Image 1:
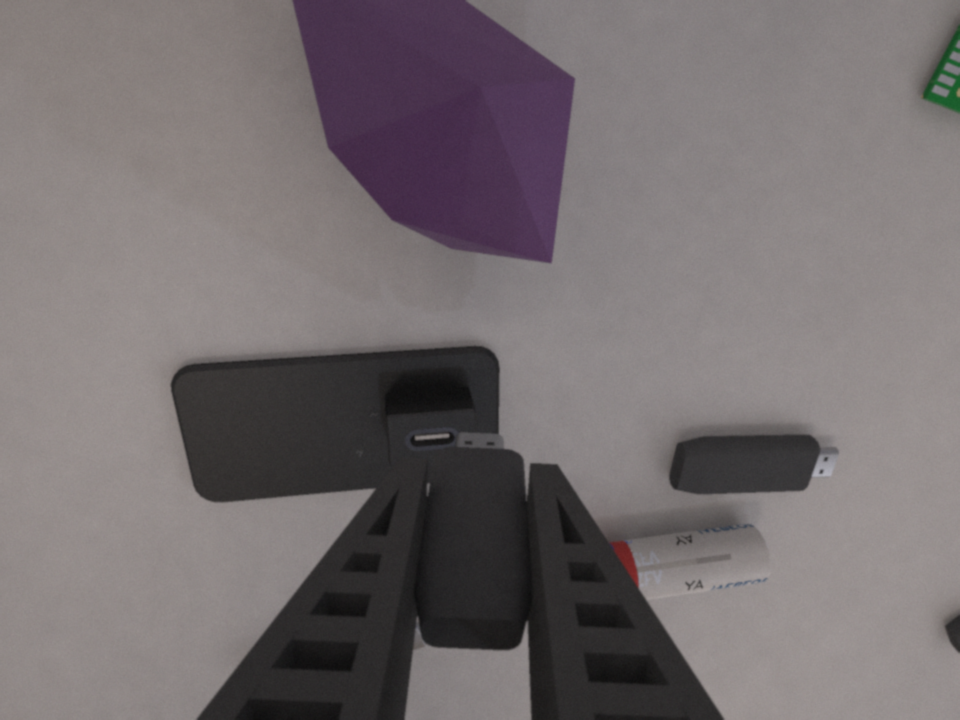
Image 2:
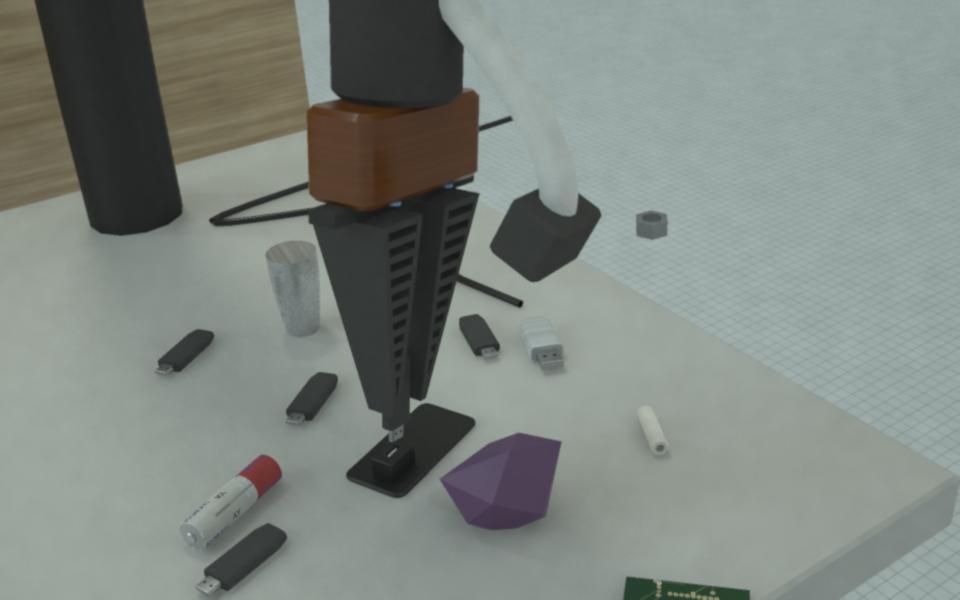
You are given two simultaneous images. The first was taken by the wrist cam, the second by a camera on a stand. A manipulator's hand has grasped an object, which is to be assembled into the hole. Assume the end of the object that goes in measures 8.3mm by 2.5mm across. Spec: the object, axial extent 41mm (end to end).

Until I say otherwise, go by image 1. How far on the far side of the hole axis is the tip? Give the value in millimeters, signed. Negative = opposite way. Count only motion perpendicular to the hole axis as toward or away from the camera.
-7.6

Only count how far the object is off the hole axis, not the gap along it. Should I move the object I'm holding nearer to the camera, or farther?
I should move it farther.

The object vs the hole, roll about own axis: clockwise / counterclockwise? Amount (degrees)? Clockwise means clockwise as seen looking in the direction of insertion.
clockwise, 2 degrees
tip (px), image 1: (479, 438)
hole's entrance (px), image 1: (432, 439)
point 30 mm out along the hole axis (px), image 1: (449, 542)
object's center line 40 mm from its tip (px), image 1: (471, 628)
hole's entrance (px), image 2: (392, 450)
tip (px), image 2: (396, 438)
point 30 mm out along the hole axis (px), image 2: (385, 395)
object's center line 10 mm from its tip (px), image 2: (396, 417)
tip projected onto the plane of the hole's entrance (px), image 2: (399, 465)
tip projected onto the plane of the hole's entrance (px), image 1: (467, 396)
